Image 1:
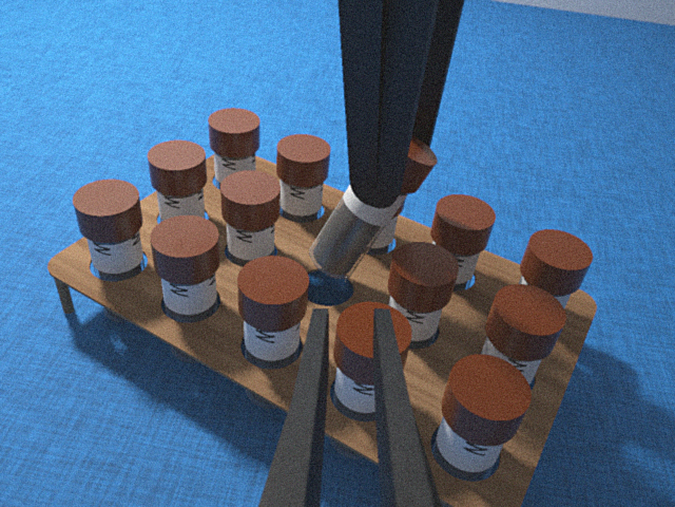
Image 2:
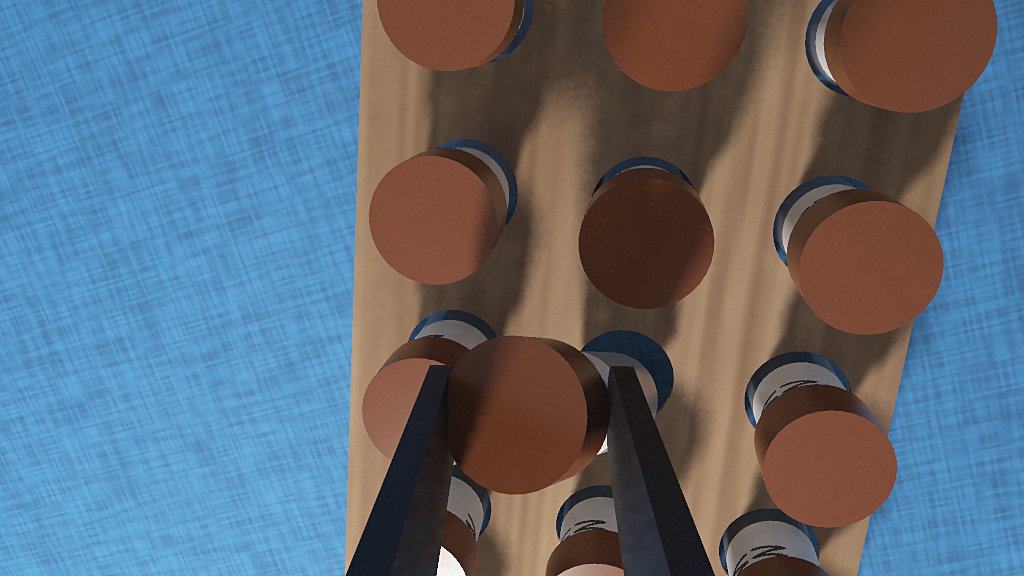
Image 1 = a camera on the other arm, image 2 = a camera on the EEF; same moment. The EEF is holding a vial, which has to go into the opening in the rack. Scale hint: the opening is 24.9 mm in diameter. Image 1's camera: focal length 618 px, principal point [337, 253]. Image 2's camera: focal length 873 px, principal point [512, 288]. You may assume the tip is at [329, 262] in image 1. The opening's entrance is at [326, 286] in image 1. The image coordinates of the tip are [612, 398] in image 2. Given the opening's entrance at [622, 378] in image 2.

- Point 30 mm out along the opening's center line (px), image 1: [331, 234]
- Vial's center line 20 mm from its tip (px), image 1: [352, 229]
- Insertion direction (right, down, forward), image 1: [-0.08, 0.76, 0.64]
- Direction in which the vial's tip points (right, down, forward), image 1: [-0.48, 0.72, 0.51]
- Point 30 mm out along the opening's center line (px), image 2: [620, 429]
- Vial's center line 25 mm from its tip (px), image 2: [581, 403]
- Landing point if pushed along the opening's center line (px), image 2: [613, 379]
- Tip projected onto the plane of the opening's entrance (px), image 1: [327, 283]

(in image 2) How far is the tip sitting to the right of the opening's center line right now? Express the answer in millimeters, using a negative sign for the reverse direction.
-2.1

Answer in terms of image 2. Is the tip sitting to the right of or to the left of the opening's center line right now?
Left

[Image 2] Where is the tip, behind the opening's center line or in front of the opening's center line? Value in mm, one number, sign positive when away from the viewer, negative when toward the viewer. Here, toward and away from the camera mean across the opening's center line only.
0.5

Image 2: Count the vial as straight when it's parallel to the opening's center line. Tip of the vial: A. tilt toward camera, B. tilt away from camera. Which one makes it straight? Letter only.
A

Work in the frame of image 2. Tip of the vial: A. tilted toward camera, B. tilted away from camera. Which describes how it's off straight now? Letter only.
B

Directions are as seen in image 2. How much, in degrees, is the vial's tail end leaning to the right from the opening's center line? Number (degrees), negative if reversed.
-14.4

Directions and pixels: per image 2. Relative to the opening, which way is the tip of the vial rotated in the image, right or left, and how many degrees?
Right, 14.4 degrees

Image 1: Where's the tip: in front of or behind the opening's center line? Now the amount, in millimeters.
2.2 mm behind

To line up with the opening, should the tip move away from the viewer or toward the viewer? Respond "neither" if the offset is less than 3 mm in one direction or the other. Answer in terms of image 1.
neither
